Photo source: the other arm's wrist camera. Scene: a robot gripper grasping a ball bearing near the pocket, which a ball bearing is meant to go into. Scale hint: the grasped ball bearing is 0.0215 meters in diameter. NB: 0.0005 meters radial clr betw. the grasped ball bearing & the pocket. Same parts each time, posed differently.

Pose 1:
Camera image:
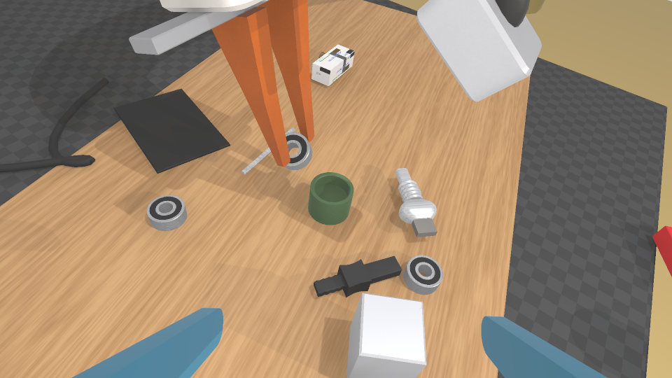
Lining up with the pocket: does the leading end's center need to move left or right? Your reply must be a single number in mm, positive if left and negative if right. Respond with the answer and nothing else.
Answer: -25.1

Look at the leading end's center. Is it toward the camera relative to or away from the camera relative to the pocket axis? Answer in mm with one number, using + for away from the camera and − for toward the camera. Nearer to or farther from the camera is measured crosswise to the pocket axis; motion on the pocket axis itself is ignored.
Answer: 12.5

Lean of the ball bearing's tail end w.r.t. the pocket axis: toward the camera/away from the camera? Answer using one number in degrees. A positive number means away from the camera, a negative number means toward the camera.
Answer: -29

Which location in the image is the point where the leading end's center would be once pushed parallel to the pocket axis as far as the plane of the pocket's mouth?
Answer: (294, 169)

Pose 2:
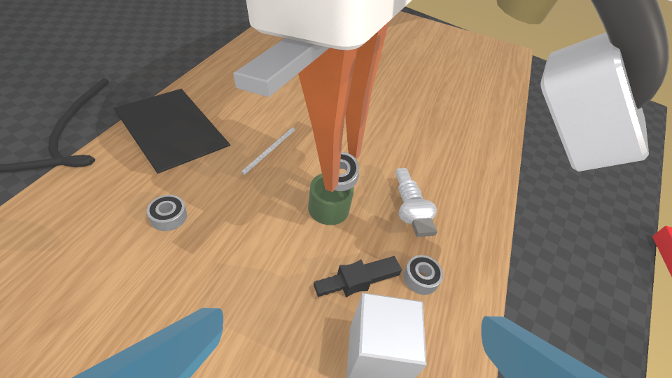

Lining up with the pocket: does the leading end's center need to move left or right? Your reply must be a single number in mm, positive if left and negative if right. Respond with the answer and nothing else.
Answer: 4.0

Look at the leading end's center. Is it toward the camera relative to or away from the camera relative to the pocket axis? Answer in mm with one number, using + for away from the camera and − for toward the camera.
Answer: -2.0

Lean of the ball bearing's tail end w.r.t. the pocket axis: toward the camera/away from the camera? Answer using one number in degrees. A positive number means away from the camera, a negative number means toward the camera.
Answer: -20

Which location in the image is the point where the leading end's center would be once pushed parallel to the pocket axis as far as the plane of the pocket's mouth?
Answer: (338, 191)

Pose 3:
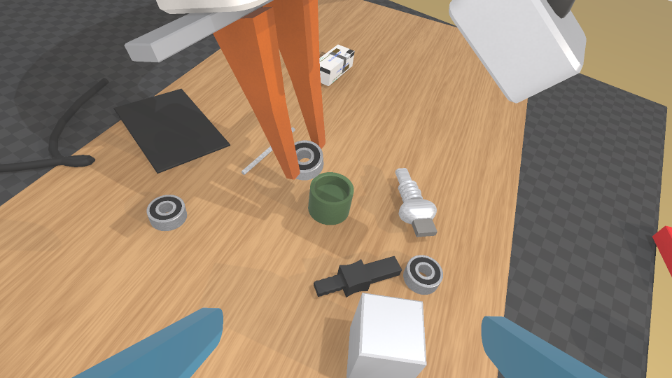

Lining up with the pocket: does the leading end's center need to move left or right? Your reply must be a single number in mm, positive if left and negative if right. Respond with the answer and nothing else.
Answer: -17.9

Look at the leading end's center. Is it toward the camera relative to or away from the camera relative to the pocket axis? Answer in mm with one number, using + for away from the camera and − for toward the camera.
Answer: -3.8

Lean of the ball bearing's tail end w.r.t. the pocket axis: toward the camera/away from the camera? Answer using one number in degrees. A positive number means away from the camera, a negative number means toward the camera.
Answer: -16

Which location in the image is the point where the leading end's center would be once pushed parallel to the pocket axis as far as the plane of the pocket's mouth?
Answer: (303, 188)

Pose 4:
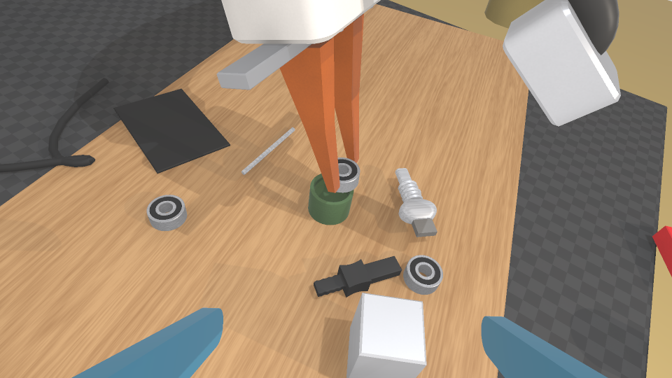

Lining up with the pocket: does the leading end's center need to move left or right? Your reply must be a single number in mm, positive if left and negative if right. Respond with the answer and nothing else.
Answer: 4.8

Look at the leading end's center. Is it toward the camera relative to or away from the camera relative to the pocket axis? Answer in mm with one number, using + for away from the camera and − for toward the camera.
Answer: 1.1

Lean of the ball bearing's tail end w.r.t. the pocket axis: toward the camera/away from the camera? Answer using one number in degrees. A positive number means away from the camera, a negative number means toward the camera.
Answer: -1

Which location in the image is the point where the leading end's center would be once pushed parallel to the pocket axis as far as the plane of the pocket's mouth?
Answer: (339, 187)

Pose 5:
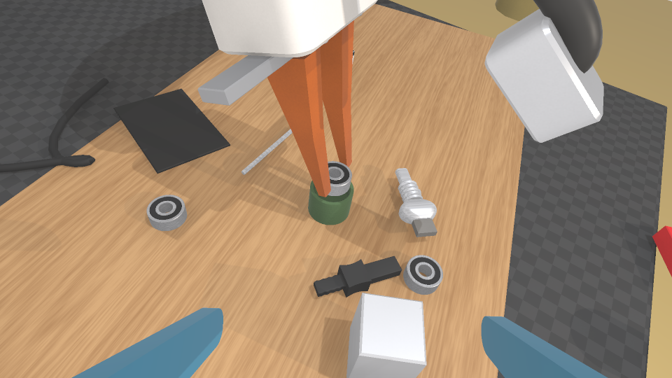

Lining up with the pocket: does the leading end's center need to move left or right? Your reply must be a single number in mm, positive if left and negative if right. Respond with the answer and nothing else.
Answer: 0.0

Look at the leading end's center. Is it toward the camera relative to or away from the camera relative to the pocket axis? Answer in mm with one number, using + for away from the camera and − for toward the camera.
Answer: 0.0

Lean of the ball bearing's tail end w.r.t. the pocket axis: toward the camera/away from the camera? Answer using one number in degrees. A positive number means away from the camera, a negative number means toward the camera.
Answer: 0

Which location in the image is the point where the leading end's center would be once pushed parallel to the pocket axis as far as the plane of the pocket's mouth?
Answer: (332, 187)

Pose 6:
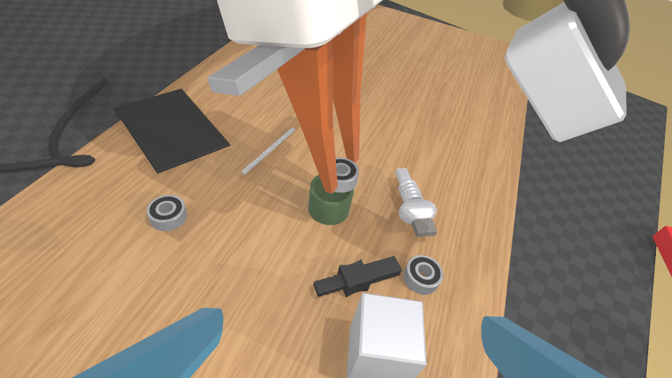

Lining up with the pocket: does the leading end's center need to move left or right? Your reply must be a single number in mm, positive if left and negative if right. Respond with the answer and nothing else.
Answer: 3.9

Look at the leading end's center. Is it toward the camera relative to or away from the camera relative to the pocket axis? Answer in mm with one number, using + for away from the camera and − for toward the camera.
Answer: -1.2

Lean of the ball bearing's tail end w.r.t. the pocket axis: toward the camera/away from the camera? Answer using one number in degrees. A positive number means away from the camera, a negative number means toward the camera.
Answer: 1

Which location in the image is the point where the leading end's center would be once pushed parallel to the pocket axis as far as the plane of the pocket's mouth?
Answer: (338, 190)

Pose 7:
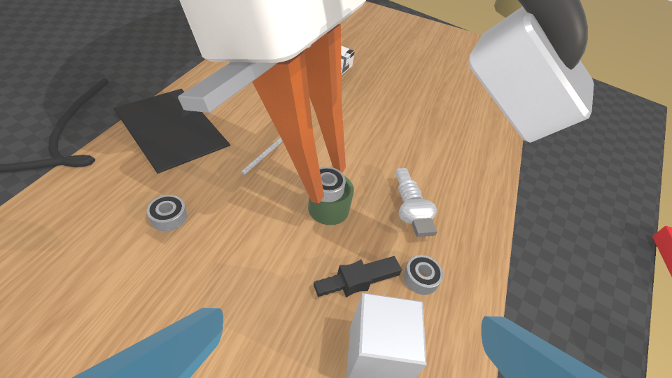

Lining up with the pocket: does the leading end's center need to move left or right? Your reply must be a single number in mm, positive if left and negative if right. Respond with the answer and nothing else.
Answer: -3.3

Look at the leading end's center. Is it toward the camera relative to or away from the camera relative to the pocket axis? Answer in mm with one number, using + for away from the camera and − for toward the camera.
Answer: -4.8

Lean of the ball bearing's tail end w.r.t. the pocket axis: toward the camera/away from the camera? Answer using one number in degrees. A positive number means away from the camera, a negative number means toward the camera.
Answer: 0

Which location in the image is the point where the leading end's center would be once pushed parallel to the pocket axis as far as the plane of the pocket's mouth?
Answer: (326, 192)

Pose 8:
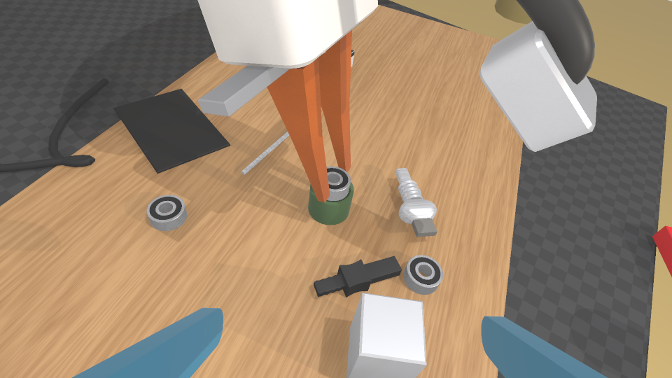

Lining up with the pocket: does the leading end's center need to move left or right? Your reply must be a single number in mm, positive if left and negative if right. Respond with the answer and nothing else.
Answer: -0.1

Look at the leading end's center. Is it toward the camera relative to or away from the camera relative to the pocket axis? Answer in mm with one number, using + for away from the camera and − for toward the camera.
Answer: -0.4

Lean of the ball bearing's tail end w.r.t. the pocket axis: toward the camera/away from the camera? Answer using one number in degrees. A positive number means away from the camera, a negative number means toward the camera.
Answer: 0

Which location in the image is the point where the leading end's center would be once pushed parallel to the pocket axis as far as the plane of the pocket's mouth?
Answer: (331, 188)
